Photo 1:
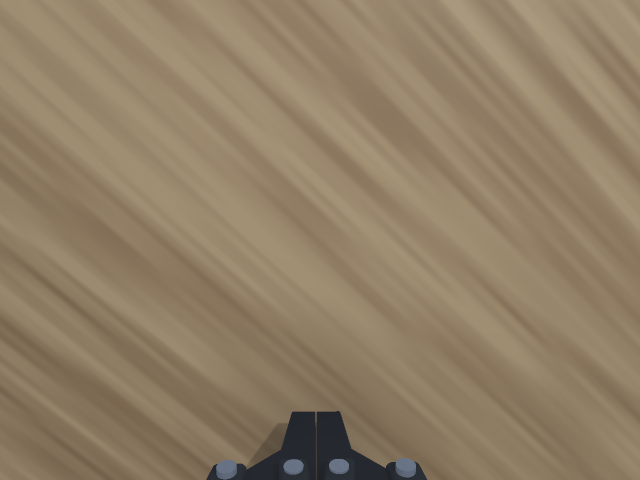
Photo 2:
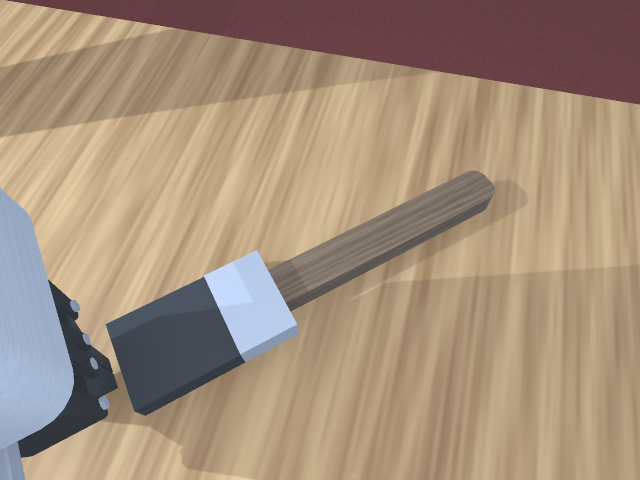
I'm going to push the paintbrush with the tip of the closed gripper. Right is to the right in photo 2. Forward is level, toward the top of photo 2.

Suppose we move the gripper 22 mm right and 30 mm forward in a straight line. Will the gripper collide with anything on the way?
Yes
